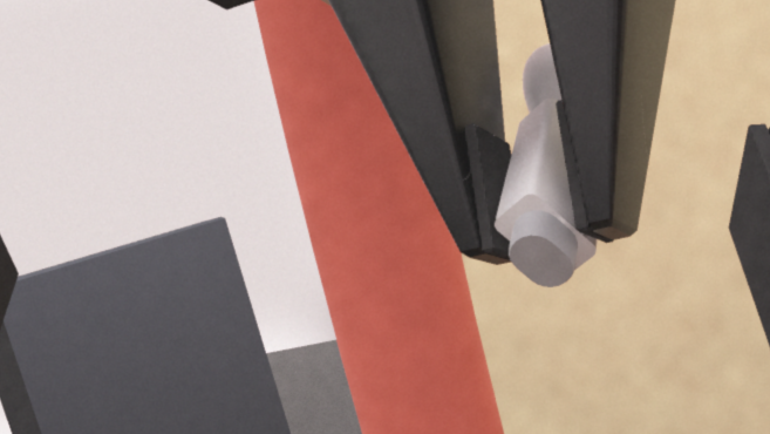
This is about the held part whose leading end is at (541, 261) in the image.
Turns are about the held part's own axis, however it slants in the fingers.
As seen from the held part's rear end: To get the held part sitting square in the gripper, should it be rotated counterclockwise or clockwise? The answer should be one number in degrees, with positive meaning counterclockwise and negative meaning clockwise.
26
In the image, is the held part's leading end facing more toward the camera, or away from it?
toward
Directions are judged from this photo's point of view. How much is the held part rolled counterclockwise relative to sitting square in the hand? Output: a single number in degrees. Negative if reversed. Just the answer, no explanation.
26
